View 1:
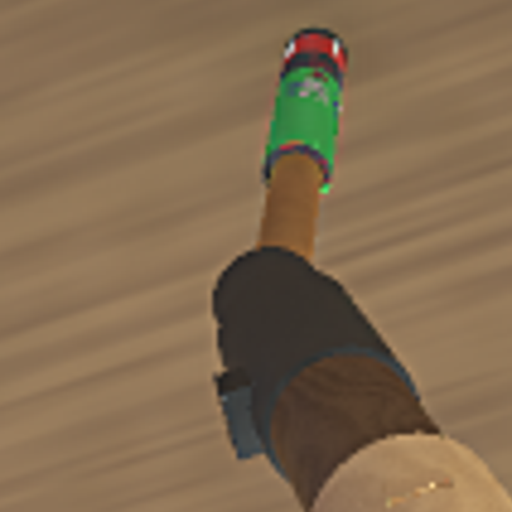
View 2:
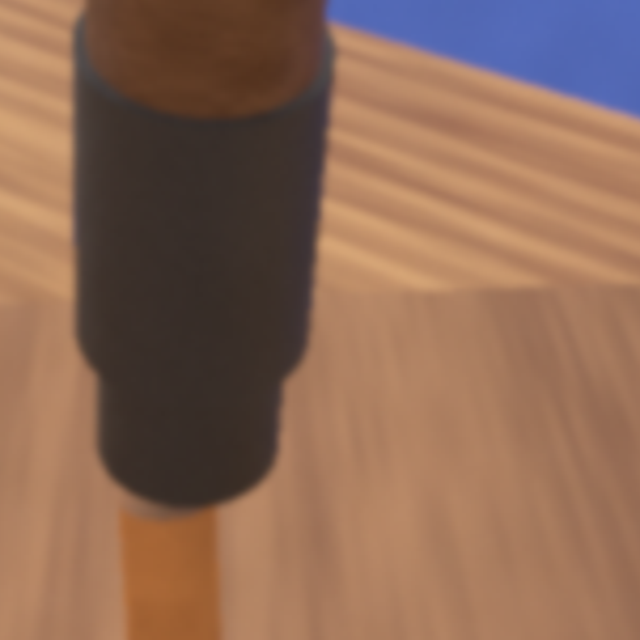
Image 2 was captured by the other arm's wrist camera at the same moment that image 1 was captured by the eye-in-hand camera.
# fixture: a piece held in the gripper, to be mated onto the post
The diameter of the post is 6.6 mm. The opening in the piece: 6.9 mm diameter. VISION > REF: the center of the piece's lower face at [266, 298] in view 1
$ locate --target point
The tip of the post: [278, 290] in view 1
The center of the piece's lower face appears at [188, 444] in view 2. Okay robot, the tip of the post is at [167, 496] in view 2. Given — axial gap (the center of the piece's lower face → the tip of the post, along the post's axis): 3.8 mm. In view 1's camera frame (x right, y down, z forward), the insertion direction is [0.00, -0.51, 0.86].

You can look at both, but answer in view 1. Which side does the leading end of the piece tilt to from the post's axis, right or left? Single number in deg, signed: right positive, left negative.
-15
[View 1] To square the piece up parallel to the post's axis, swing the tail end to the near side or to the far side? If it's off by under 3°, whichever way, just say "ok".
far side
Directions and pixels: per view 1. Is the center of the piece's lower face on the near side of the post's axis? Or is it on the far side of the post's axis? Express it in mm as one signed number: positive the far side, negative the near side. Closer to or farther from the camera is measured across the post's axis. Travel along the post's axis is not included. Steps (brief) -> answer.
View 1: leading end at [266, 298], post at [278, 290]
View 2: leading end at [188, 444], post at [167, 496]
Let g be the gap along the axis, d the offset away from view 1's camera, and s the offset to the right in view 1
s ≈ -1.1 mm
In view 1 it looks 1.0 mm out along the axis: 0.53 g + 0.85 d = 1.0
In view 2 it looks 3.4 mm out along the axis: 0.88 g + 0.26 d - 0.39 s = 3.4
Solving: g = 3.7 mm, d = -1.1 mm
Final answer: -1.1
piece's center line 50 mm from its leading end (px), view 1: [393, 505]
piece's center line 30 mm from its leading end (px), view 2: [203, 91]
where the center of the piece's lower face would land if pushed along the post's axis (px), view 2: [190, 493]
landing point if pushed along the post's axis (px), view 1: [269, 280]
